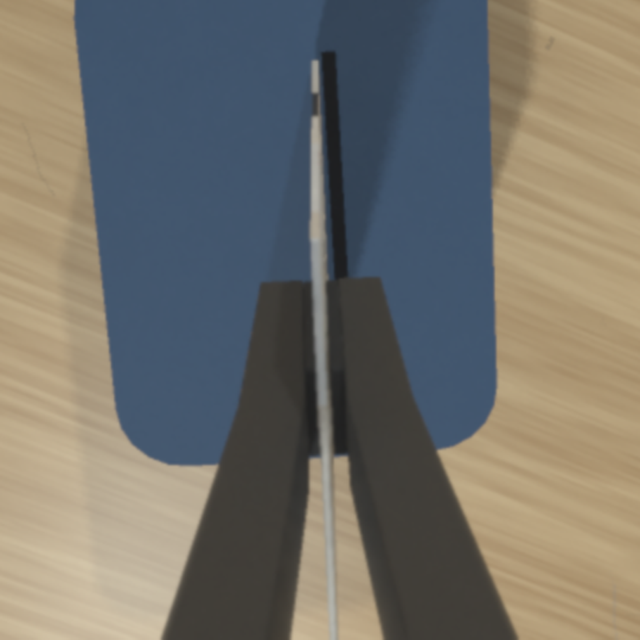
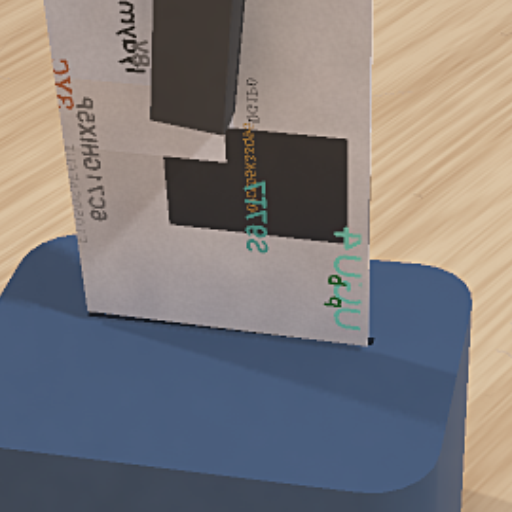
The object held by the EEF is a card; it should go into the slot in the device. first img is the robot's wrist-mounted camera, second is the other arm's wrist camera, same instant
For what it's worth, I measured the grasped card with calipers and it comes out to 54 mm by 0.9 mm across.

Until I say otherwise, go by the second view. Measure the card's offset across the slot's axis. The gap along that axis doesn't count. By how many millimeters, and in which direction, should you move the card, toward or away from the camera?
3 mm away from the camera

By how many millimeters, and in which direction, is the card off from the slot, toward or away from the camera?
3 mm toward the camera

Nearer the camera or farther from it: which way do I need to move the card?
Farther from it.
